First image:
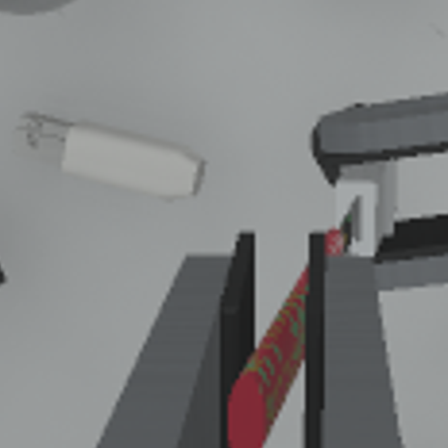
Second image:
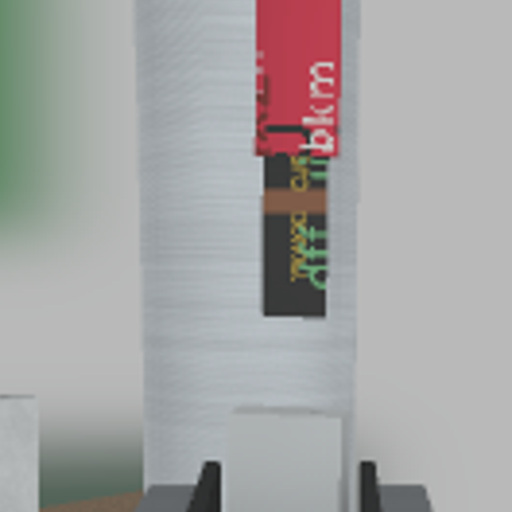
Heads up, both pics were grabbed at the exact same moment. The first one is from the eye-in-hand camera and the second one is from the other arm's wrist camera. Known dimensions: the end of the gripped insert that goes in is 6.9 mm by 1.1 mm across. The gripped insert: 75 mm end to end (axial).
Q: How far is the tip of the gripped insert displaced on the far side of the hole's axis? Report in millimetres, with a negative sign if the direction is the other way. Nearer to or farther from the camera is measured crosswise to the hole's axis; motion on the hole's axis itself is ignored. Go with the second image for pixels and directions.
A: 0

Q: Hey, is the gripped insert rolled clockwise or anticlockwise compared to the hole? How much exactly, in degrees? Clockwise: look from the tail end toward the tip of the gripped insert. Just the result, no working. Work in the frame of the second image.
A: 0 deg
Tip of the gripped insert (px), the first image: (347, 231)
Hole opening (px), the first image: (355, 219)
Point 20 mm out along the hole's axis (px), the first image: (340, 249)
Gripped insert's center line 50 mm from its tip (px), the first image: (292, 334)
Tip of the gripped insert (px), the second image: (294, 316)
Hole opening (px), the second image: (289, 411)
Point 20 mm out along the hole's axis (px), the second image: (292, 219)
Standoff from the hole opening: 10 mm
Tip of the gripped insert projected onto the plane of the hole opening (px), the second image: (293, 410)
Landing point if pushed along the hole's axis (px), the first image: (354, 216)
